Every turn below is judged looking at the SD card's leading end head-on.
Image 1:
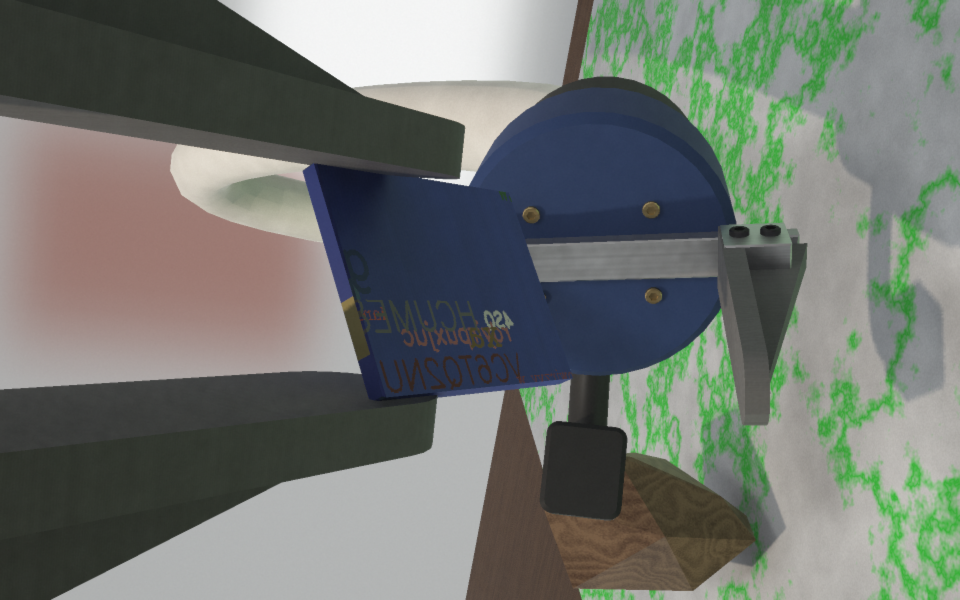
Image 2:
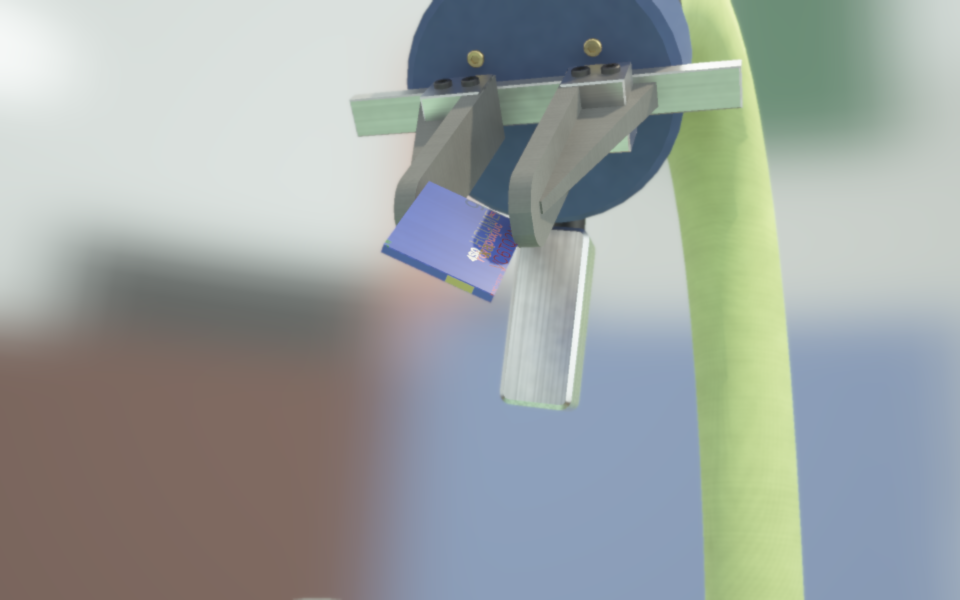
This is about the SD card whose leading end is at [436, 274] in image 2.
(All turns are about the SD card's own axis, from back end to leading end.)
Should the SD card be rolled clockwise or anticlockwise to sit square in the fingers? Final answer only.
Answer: Anticlockwise
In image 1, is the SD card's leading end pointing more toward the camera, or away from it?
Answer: Away
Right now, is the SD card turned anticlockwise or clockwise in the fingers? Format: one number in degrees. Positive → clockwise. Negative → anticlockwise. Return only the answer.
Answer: +30
